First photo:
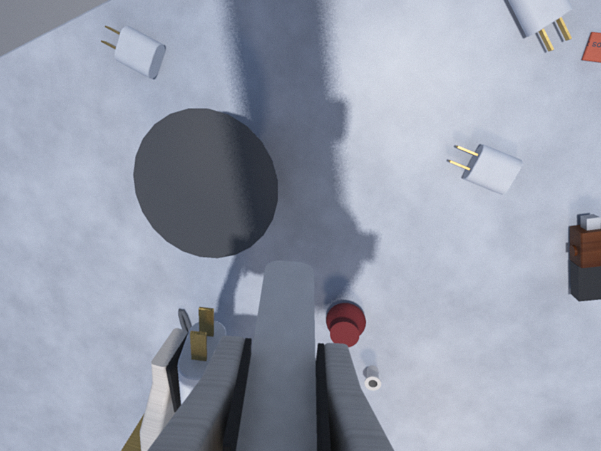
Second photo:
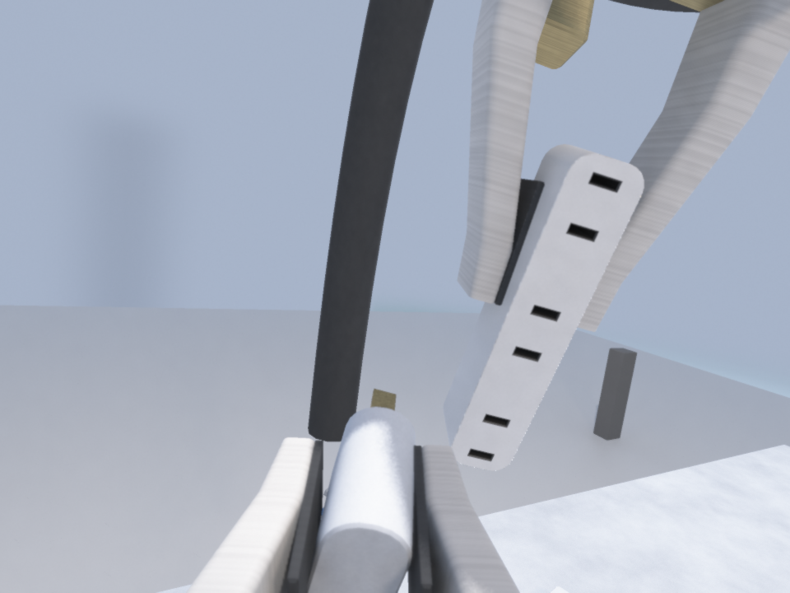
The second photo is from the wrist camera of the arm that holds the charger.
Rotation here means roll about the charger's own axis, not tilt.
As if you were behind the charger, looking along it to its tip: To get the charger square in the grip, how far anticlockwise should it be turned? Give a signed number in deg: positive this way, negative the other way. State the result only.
12

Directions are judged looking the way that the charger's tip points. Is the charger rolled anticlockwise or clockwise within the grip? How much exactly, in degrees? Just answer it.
12° clockwise

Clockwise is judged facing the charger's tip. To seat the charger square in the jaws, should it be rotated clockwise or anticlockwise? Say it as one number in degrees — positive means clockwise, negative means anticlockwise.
12

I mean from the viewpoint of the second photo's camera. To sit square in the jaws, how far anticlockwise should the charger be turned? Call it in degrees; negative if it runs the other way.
12
